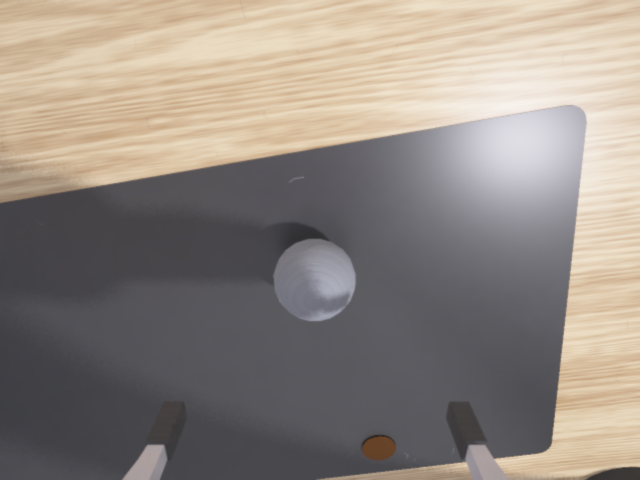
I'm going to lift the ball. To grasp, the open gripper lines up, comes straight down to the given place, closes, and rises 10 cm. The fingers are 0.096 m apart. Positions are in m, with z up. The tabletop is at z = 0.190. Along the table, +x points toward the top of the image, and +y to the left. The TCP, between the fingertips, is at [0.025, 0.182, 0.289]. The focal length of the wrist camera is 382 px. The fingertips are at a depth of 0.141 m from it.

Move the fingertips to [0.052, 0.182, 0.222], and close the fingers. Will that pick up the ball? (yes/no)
no

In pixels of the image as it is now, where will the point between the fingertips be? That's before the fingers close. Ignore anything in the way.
[317, 260]

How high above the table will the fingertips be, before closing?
0.032 m

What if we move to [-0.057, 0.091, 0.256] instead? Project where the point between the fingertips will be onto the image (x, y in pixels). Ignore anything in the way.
[487, 470]

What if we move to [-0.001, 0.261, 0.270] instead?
[139, 417]

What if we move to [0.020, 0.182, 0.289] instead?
[316, 418]

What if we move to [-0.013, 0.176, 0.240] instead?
[328, 385]

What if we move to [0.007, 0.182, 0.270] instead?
[317, 401]

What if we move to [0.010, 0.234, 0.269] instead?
[196, 396]

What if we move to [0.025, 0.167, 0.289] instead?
[359, 409]
